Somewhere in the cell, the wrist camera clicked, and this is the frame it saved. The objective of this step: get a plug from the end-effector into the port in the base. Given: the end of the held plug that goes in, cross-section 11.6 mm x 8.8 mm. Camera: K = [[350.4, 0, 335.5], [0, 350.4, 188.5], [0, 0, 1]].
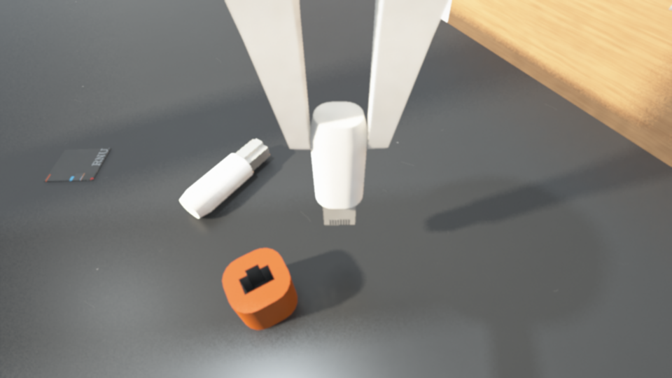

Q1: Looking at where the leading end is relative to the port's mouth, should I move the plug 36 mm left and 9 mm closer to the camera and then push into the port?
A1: Not yet. Swing the plug's top 2° left, pivoting on its leading end. Turn it 29° counterclockwise, as seen from its top. Then make that move, and push it straight in.
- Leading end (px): [339, 217]
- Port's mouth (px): [256, 279]
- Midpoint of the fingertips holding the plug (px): [338, 142]
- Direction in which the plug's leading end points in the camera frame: [0.01, 0.61, 0.79]
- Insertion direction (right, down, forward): [0.06, 0.62, 0.78]
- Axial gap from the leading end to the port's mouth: 11 mm
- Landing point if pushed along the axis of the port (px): [340, 232]
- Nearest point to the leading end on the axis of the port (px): [249, 266]
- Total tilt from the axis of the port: 3°
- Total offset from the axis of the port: 38 mm
